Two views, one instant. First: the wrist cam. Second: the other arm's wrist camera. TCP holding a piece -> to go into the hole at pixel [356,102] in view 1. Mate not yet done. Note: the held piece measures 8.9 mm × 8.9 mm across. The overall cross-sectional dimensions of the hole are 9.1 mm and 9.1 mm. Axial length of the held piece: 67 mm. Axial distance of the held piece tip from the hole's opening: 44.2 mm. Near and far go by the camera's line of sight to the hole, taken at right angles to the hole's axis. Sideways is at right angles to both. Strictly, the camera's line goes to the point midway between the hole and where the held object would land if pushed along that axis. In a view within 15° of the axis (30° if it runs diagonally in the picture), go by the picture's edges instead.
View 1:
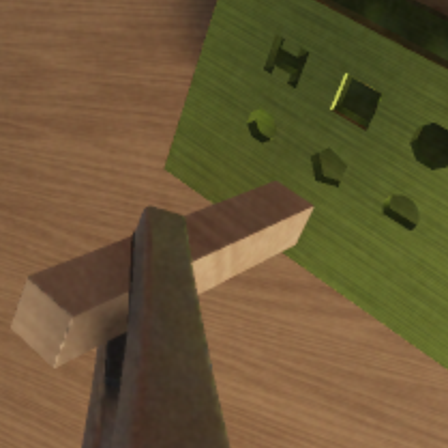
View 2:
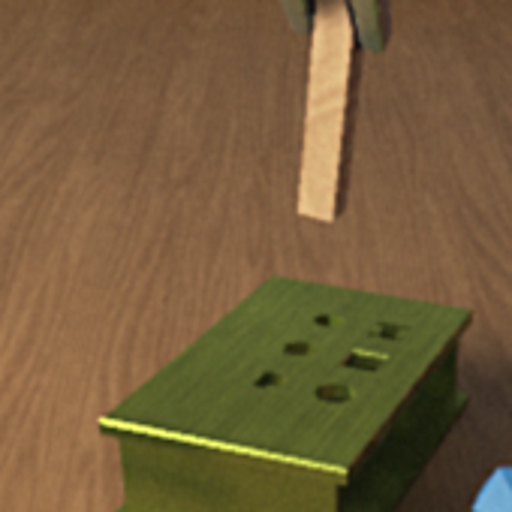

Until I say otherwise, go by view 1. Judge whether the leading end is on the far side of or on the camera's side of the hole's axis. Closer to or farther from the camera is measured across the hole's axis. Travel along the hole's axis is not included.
camera's side
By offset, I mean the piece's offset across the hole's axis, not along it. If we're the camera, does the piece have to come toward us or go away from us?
away from us
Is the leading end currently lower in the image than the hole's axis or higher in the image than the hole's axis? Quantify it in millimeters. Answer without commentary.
lower, 13.2 mm
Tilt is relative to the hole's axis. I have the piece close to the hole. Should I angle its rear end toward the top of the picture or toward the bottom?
Bottom
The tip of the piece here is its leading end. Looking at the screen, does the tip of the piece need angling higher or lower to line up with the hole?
Higher
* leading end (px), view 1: (286, 212)
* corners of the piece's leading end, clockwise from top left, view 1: (276, 180), (314, 205), (295, 244), (259, 218)
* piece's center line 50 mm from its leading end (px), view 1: (119, 287)
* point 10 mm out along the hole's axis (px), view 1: (334, 112)
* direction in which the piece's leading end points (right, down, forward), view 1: [0.62, -0.15, 0.77]
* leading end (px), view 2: (322, 212)
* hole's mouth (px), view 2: (363, 360)
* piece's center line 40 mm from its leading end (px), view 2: (338, 46)
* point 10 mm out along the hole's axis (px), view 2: (364, 326)
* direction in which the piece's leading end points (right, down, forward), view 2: [-0.16, 0.83, 0.54]
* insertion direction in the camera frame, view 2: [-0.05, 0.85, 0.52]
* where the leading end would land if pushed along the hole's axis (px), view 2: (324, 374)
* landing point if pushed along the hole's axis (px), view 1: (389, 151)
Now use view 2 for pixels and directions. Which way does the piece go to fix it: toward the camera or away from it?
Away from the camera, 8.4 mm.
